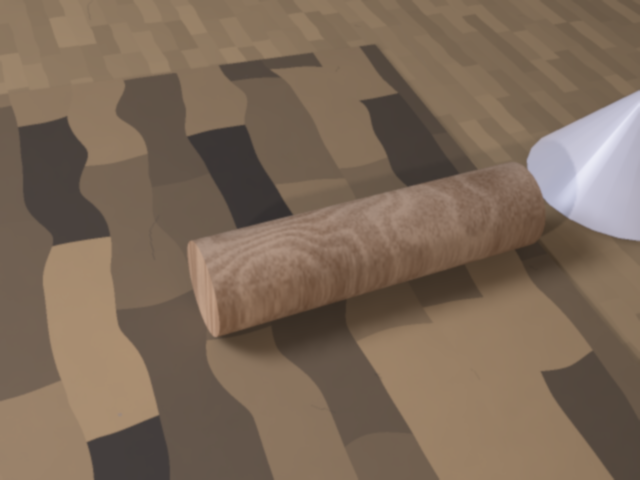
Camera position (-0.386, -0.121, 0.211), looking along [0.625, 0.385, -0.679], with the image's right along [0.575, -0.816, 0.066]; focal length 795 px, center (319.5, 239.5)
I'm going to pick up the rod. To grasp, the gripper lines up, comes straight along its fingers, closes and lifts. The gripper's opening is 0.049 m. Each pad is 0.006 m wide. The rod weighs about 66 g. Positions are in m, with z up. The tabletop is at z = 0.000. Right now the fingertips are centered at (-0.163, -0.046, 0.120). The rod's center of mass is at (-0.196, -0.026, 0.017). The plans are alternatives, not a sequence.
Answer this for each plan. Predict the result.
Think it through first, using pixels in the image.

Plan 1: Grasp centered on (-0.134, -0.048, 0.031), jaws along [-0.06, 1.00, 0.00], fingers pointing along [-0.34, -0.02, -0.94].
Open fingertips: (453, 130) and (571, 176)
Their height above the table: 0.031 m
Way in: clear.
Between the pads: nothing. They close 0.002 m short of it.
Answer: The fingers miss it, and close on air.

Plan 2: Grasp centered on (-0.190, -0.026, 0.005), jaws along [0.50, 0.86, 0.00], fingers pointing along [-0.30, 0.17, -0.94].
Open fingertips: (349, 214) and (410, 299)
Their height above the table: 0.005 m
Way in: clear.
The fingers overlap it by 0.031 m from their tips.
Width at the pads: 0.032 m
Once gripped, the pads press on it head-on.
Weight: about 66 g
Center of mass: (372, 243)
The pads can hold that.
Answer: It's held firmly, and lifts cleanly.

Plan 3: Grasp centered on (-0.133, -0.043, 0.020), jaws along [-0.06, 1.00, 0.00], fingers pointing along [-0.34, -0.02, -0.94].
Open fingertips: (438, 148) and (552, 194)
Their height above the table: 0.020 m
Way in: clear.
The fingers overlap it by 0.003 m from their tips.
They meet a corner or a slope.
That's too steep for friction to hold.
Answer: It slips out as the fingers close.

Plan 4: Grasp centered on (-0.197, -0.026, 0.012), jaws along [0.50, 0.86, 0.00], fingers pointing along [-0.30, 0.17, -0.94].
Open fingertips: (340, 211) and (402, 299)
Their height above the table: 0.012 m
Way in: clear.
The fingers overlap it by 0.023 m from their tips.
Width at the pads: 0.032 m
Once gripped, the pads press on it head-on.
Weight: about 66 g
Center of mass: (372, 243)
The pads can hold that.
Answer: It's held firmly, and lifts cleanly.

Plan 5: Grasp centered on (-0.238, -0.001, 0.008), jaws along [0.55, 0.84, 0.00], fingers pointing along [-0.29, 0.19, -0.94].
Open fingertips: (223, 246) and (266, 345)
Their height above the table: 0.008 m
Way in: clear.
The fingers overlap it by 0.028 m from their tips.
Width at the pads: 0.033 m
Once gripped, the pads press on it head-on.
Weight: about 66 g
Center of mass: (372, 243)
The pads can hold that.
Answer: It's held firmly, and lifts cleanly.
